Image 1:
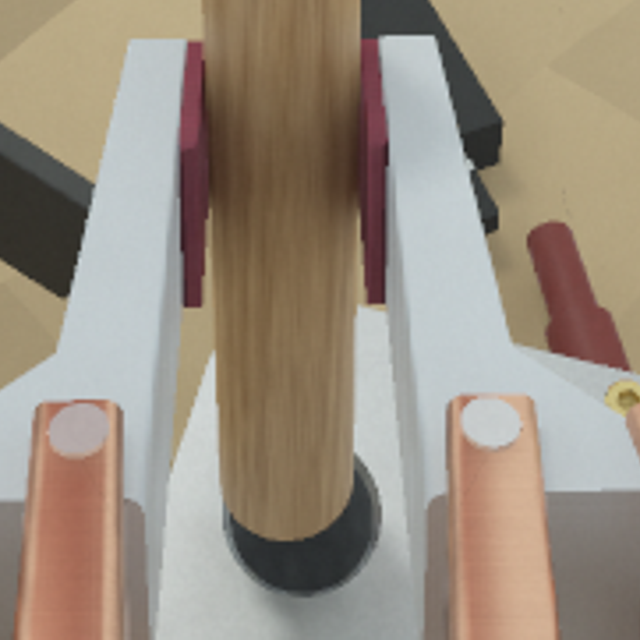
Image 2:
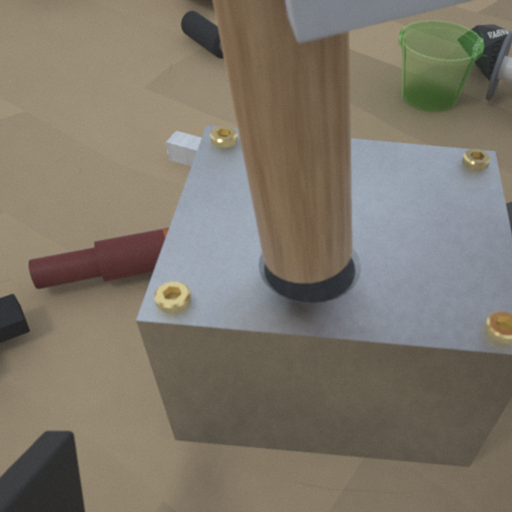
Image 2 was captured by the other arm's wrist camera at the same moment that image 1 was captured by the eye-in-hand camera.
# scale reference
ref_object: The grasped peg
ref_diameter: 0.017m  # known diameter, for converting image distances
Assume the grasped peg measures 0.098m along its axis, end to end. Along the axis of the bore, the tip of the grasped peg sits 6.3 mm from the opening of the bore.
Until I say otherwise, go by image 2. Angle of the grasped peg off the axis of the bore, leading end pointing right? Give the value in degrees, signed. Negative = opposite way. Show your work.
Leading end at (307, 249)
30 mm back along its center line: (292, 104)
If it were straight, that would be at (313, 102)
The difference has a component of 21.3 px left
At about 6.82 px/mm, that's 21.3 / 6.82 = 3.1 mm
Its rear end leans asin(3.1 / 30) = 6° that way, so its leading end points right
=> 6
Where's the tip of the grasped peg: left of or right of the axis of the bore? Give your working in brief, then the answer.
Leading end at (307, 249), bore at (310, 264)
Gap along the axis ≈ 6.3 mm
Pushed straight in, it lands at (306, 272)
Its miss has a component of 3.4 px left
Scale that way ≈ 5.04 px/mm
Offset = 3.4 / 5.04 = 0.7 mm
=> Left
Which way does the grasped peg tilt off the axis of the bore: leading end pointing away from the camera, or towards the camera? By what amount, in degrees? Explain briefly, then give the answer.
If it were straight, the grasped peg would be seen about 46° from end-on
It's seen about 45° from end-on
Its rear end leans 46 - 45 = 1° towards the camera, so its leading end points away from the camera
=> 1 degree away
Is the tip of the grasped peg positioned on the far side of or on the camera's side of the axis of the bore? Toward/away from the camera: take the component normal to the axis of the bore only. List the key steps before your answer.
Image 2: leading end at (307, 249), bore at (310, 264)
Image 1: leading end at (286, 474), bore at (302, 511)
Let g be the gap along the axis, d the offset away from image 2's camera, and s the offset to the right in image 2
s ≈ -0.7 mm
In image 2 it looks 2.8 mm out along the axis: 0.7 g + 0.72 d = 2.8
In image 1 it looks -2.0 mm across the axis (right is positive): 0.98 d - 0.21 s = -2.0
Solving: g = 6.3 mm, d = -2.2 mm
=> Camera's side
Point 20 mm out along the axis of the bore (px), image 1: (302, 418)
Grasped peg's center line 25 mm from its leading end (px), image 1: (285, 333)
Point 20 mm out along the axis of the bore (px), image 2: (314, 183)
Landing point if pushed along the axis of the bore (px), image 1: (286, 502)
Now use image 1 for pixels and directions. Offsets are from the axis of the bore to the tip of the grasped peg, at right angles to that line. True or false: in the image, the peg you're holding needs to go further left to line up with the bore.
False
